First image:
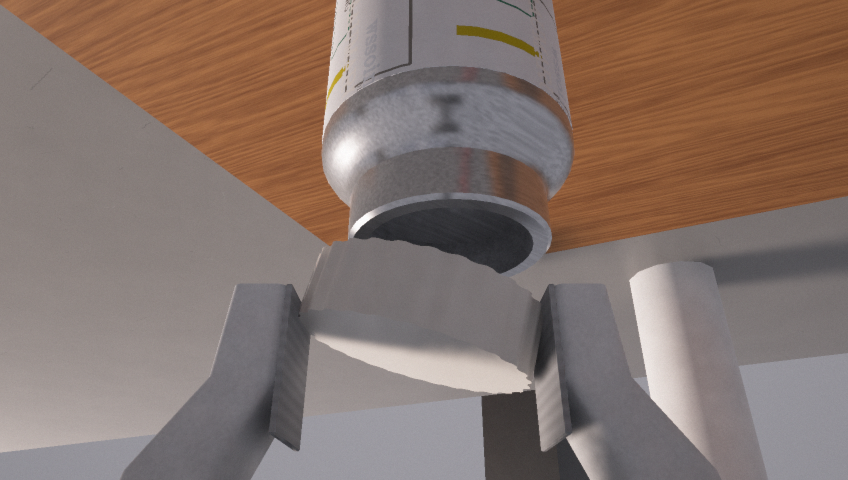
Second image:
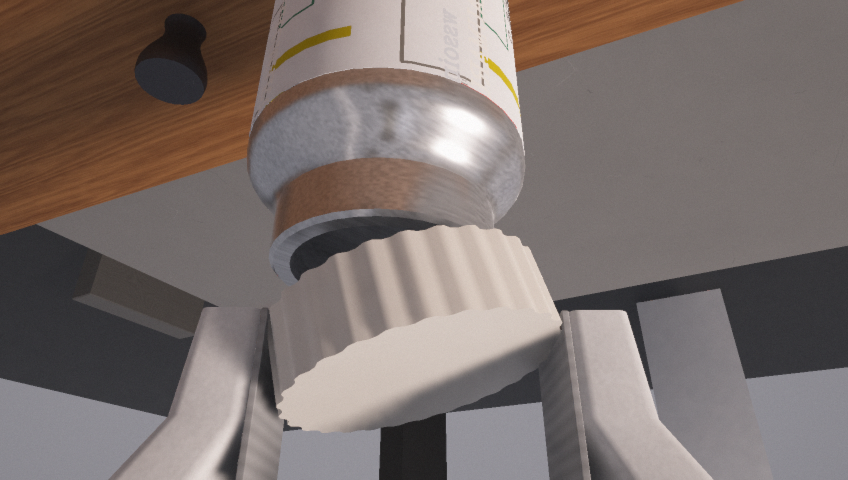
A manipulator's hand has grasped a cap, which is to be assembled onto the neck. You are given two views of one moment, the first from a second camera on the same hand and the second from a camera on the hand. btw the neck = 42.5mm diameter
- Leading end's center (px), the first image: (429, 291)
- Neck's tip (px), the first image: (449, 249)
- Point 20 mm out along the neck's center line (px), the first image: (451, 342)
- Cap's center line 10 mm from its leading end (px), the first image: (416, 337)
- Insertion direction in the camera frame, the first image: [0.00, -0.88, 0.48]
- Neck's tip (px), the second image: (383, 272)
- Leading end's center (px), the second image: (404, 305)
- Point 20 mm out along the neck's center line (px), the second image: (379, 377)
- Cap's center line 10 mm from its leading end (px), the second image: (419, 357)
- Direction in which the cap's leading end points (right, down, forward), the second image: [-0.26, -0.81, 0.53]
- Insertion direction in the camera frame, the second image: [0.00, -0.87, 0.50]
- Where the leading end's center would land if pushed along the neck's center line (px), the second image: (405, 264)
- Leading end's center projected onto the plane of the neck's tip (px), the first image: (428, 256)
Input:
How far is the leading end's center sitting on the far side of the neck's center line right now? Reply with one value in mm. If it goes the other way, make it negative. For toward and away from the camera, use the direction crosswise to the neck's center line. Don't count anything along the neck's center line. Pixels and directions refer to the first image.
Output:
3
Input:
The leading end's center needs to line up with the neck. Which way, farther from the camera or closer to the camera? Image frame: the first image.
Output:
Closer
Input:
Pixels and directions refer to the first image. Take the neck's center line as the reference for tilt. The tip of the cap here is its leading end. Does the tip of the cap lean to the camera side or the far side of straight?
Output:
It leans to the camera side, by 3°.
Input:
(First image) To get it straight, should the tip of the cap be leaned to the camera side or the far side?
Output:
Lean it 3° to the far side.
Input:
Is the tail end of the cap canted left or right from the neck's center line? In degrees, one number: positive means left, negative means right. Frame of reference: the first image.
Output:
15
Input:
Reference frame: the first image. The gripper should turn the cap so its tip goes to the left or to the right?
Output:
So the tip goes to the left.
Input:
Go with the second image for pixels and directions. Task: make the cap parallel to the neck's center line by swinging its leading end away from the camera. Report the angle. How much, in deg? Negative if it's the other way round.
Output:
-4
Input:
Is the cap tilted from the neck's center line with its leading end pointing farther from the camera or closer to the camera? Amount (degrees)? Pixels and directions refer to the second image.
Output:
Farther, 4°
